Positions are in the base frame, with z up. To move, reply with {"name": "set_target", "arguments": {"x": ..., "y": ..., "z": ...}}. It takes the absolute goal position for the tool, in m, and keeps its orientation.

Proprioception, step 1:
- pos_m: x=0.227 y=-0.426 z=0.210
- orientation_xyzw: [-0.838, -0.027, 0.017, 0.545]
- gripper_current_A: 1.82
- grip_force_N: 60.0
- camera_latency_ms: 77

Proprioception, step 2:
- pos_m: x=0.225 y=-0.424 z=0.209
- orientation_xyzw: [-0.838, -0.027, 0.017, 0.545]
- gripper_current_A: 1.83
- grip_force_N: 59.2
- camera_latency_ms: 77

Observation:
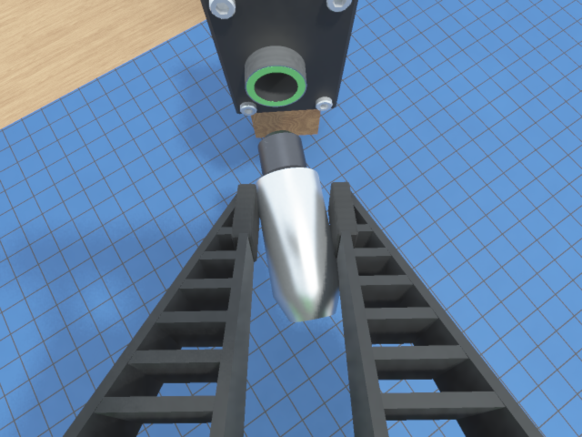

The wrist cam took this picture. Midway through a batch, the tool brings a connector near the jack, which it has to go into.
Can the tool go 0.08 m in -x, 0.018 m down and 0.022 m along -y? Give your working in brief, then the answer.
Now at x=0.225 y=-0.424 z=0.209
Move by x=-0.080 y=-0.022 z=-0.018
x: 0.225 - 0.080 = 0.145
y: -0.424 - 0.022 = -0.446
z: 0.209 - 0.018 = 0.191
So: {"name": "set_target", "arguments": {"x": 0.145, "y": -0.446, "z": 0.191}}
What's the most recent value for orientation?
[-0.838, -0.027, 0.017, 0.545]
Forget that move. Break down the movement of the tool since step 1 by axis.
x=-0.002 y=0.002 z=-0.001
